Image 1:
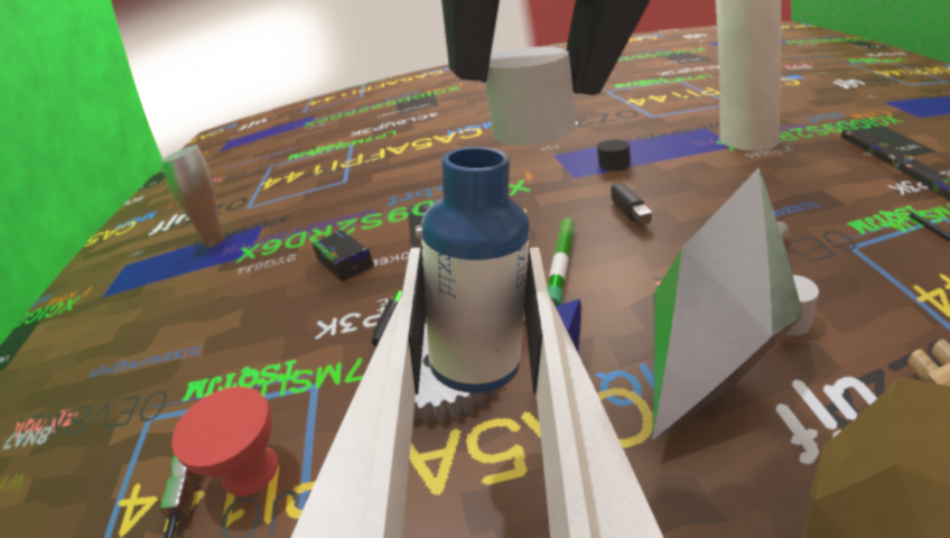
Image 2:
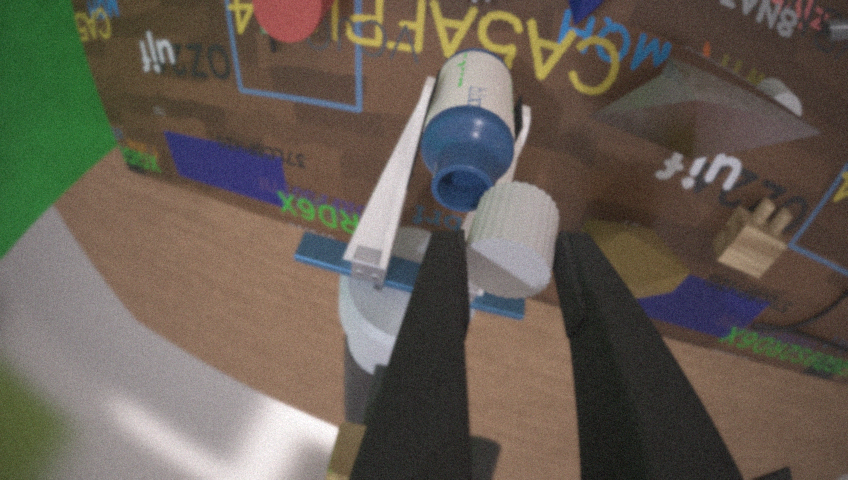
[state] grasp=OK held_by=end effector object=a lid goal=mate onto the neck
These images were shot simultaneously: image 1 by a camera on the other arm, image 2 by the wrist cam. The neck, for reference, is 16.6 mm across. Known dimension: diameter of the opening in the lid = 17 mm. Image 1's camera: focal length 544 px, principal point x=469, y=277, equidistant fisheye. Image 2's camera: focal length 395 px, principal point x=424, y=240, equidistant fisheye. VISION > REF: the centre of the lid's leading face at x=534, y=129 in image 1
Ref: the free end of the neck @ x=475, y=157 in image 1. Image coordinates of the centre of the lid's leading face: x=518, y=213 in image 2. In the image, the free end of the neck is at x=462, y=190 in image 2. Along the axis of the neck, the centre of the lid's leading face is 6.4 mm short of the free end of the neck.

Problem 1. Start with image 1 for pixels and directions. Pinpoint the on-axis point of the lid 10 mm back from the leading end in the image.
x=529, y=91
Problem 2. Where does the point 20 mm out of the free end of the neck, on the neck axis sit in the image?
x=476, y=78
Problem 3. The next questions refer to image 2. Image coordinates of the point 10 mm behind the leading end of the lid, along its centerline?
x=511, y=242
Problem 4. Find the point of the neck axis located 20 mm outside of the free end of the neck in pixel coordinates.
x=454, y=248
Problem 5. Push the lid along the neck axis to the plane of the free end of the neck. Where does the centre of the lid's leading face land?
x=518, y=196
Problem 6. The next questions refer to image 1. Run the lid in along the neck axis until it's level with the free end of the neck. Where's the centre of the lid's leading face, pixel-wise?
x=533, y=153
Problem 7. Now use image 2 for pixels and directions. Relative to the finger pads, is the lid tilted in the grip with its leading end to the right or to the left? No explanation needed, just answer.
right
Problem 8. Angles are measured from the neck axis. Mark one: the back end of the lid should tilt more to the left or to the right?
right
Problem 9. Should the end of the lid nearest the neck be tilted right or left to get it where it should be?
left
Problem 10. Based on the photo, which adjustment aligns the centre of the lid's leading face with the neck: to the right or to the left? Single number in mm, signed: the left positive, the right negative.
14.8
